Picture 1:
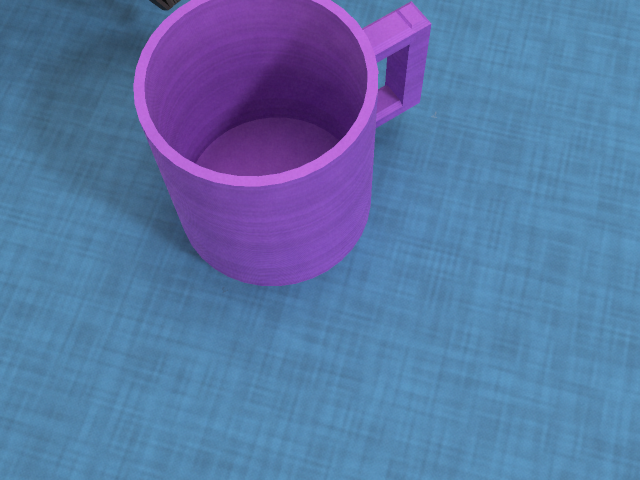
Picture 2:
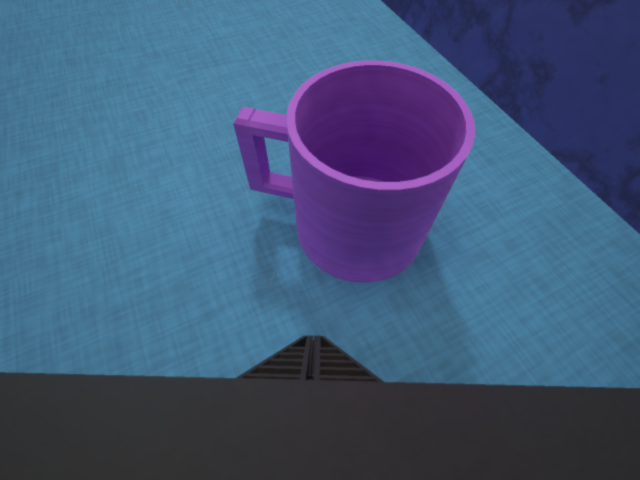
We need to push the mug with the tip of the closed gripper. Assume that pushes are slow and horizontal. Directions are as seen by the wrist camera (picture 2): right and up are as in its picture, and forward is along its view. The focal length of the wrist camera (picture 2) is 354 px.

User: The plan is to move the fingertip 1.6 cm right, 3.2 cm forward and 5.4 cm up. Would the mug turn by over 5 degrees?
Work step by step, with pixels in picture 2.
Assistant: The push goes from [313, 341] to [345, 220].
In picture 2, it goes mostly up.
The center of mass is at [355, 186]. Projected to the push's height, it's at [354, 191].
The push's line passes through the center of mass.
Pushing up, through the center of mass, slides it with almost no turn.
Answer: No
